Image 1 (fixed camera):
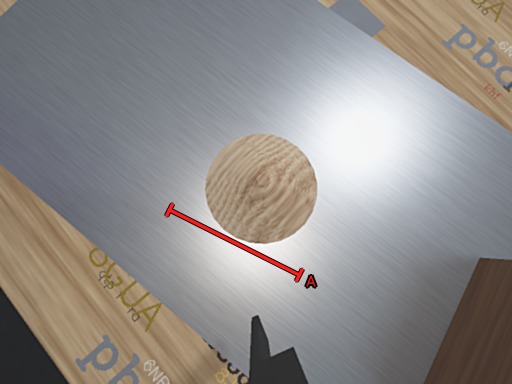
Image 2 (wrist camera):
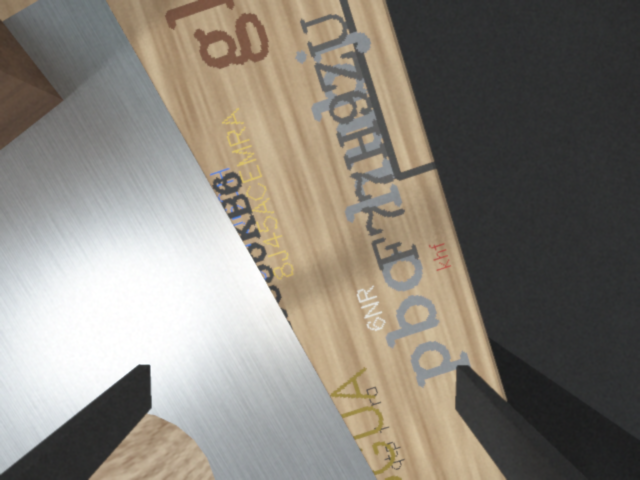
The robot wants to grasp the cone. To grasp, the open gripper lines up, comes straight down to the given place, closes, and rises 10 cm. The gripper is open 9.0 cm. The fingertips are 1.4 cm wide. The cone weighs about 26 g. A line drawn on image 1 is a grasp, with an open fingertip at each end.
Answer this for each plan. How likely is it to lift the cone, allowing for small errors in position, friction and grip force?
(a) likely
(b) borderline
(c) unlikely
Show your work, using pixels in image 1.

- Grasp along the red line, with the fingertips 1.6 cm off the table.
Open fingertips: (169, 209) and (299, 275)
Way in: clear.
Between the pads: nothing. They close 1.3 cm short of it.
Answer: c
